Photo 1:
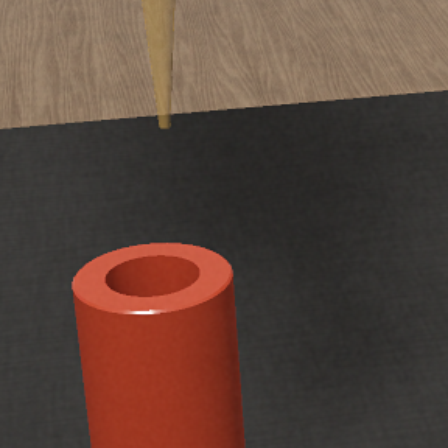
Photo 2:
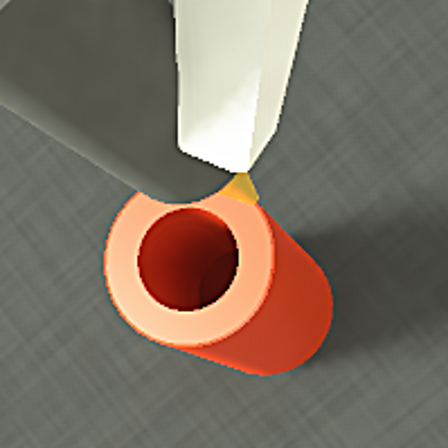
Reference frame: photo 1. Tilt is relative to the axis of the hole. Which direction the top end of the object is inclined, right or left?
It is inclined to the right.

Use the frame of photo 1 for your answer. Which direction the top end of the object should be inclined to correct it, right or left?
It should be inclined to the left.

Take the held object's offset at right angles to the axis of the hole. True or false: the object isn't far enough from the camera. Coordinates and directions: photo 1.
False

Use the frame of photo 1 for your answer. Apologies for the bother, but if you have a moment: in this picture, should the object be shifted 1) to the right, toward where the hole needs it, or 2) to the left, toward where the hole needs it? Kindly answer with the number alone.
2
